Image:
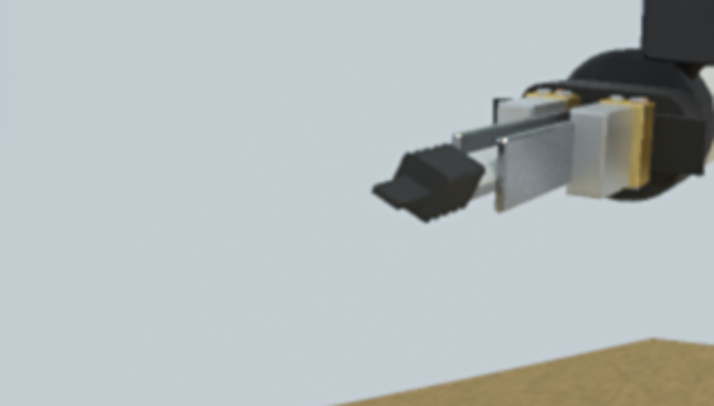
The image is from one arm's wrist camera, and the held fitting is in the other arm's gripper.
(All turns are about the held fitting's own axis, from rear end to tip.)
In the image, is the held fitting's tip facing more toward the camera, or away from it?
Toward
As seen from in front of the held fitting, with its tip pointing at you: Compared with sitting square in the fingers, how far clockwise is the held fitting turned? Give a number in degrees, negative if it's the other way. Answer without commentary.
+26
